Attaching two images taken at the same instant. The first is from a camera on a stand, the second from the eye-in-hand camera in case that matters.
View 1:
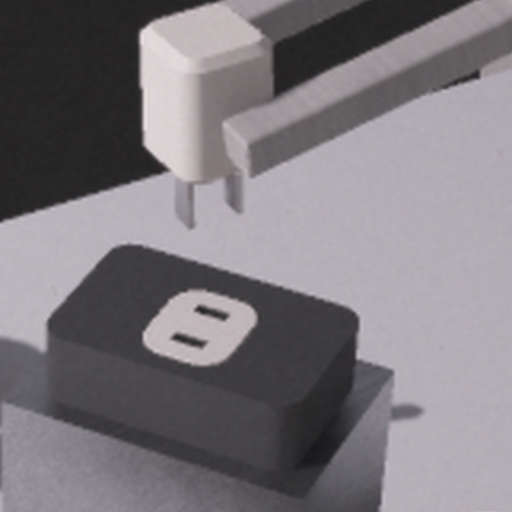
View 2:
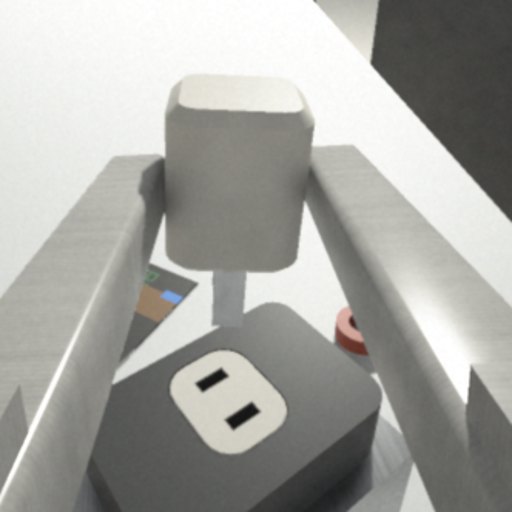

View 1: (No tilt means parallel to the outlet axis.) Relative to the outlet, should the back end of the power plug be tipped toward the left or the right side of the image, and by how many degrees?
Toward the right side, 3.5 degrees
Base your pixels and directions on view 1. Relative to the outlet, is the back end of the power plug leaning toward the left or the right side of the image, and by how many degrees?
Toward the left side, 3.5 degrees
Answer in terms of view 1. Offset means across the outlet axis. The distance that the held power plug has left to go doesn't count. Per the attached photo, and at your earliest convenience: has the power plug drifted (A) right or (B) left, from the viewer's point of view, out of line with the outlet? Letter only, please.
A
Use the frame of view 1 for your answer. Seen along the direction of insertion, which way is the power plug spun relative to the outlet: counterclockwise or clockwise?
It's spun clockwise.
